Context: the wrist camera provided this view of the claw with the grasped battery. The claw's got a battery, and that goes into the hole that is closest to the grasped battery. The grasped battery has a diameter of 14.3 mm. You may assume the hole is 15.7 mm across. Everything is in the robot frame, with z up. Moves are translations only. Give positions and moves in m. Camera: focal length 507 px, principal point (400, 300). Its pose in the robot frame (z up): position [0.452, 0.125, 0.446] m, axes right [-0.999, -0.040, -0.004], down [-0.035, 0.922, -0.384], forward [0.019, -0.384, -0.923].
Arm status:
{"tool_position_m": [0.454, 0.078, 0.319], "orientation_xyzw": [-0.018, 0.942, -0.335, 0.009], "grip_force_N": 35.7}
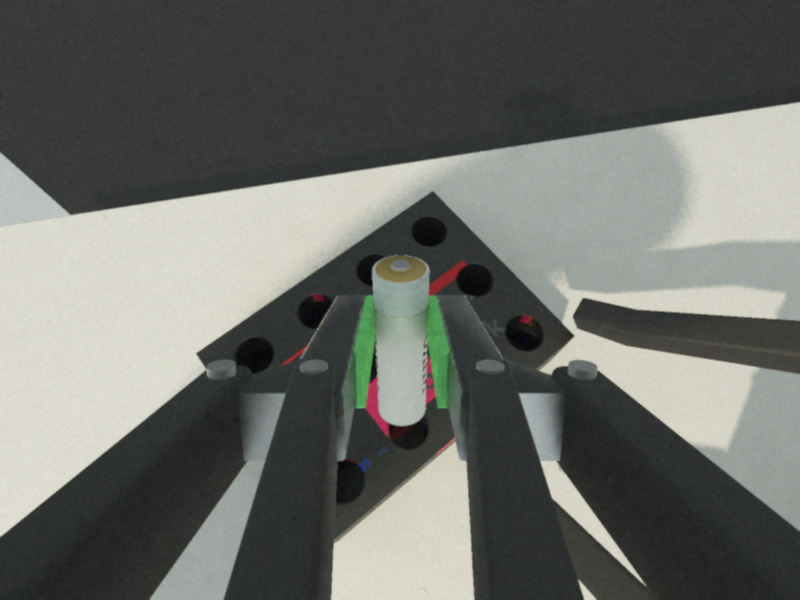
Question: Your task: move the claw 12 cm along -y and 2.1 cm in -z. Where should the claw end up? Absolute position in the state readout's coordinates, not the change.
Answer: [0.454, -0.042, 0.298]

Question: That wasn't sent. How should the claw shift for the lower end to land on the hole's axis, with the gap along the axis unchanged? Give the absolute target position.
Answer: [0.452, 0.077, 0.319]
